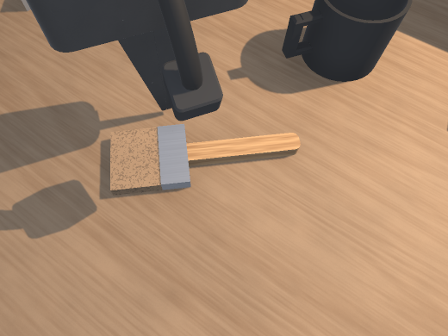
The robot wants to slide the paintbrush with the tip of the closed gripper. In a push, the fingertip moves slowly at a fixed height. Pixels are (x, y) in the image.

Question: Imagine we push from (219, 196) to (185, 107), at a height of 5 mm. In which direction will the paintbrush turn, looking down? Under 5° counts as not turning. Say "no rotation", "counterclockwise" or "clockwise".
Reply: counterclockwise
